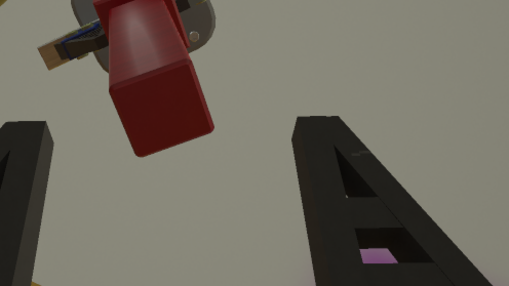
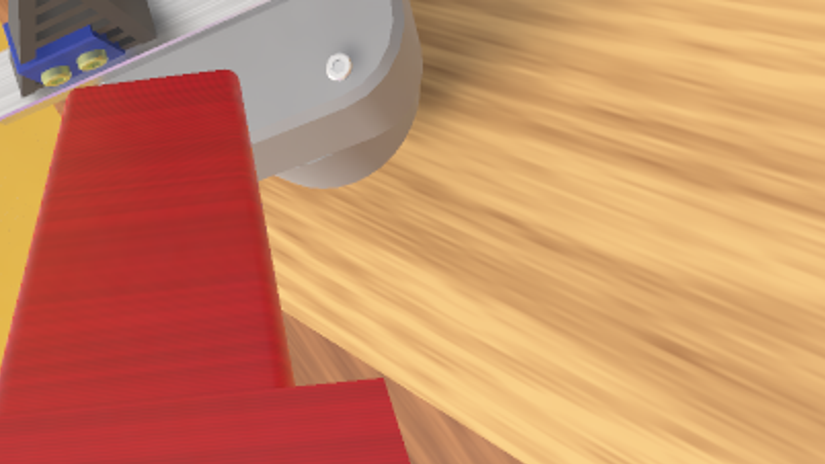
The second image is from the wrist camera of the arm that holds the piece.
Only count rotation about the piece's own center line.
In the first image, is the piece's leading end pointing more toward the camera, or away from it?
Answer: Toward
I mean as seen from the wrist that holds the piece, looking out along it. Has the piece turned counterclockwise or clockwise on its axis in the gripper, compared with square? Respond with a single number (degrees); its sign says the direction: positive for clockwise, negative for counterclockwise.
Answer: -5
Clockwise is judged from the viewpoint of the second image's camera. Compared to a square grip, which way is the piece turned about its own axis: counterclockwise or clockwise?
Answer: Counterclockwise
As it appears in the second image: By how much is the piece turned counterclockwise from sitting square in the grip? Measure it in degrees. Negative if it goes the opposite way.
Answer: 5
